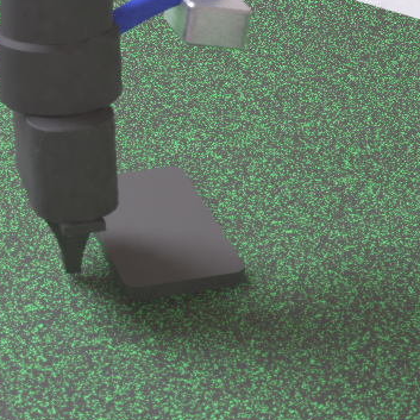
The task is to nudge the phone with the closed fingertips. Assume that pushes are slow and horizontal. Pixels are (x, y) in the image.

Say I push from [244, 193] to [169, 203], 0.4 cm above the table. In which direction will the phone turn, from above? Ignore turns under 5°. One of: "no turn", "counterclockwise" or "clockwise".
counterclockwise
